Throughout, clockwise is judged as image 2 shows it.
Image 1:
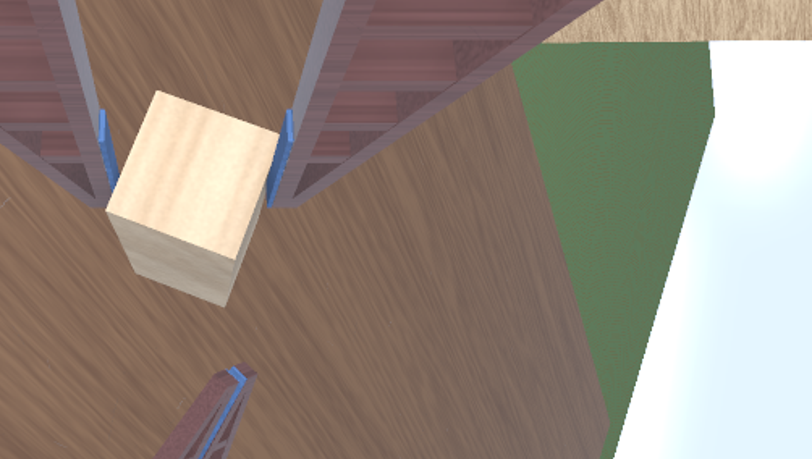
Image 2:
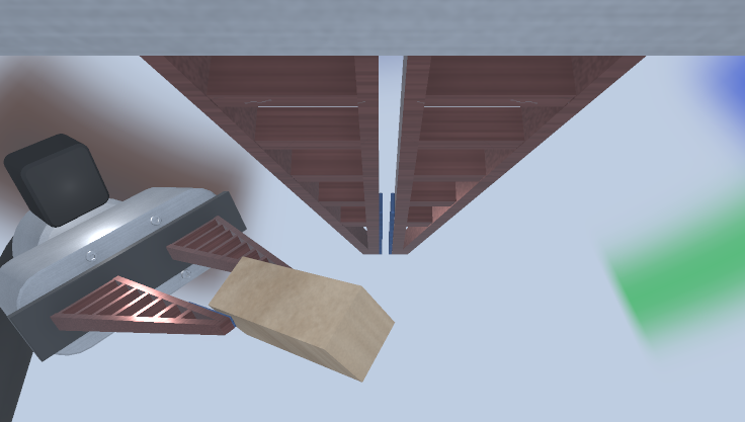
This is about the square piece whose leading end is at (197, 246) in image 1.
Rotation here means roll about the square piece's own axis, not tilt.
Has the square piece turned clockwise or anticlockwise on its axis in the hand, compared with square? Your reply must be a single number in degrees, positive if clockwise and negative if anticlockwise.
-21

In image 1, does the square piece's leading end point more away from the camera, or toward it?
away

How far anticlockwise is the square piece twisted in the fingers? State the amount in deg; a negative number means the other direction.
21
